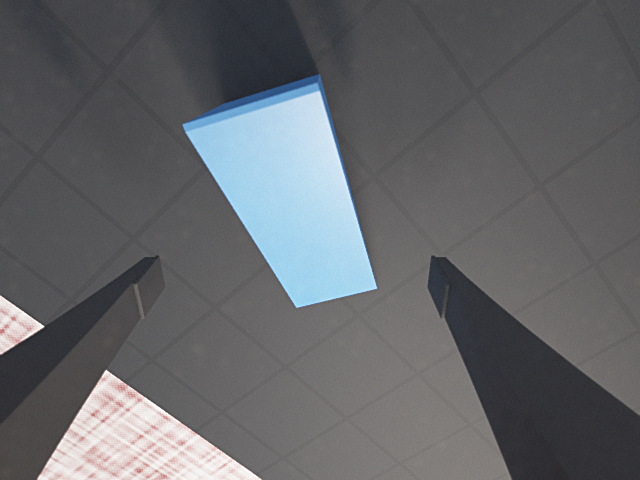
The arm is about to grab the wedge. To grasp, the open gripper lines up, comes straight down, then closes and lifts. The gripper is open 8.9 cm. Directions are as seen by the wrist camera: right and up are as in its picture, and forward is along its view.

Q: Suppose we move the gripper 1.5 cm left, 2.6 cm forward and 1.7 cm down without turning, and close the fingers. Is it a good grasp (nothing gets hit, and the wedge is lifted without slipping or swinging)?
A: No
